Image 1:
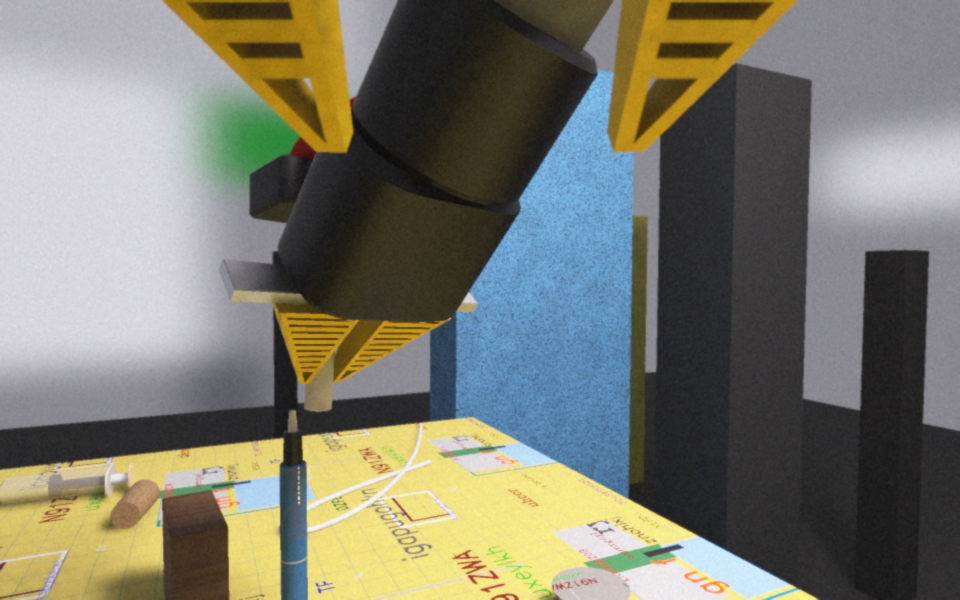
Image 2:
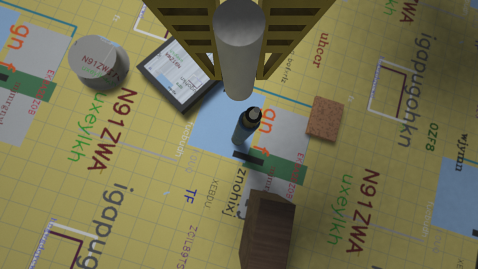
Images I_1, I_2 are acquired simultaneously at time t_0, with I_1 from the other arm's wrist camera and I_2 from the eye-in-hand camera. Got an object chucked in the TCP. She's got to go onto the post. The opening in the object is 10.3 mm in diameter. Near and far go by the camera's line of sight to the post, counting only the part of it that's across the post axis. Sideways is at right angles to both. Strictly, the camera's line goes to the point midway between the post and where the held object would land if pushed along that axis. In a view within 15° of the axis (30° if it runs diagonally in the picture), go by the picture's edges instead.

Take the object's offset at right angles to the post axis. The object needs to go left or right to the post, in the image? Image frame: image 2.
Right

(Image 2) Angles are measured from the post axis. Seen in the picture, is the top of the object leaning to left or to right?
left

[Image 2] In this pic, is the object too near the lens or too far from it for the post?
Too far

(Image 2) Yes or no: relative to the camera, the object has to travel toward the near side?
Yes

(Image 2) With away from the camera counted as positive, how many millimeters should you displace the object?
-6 mm
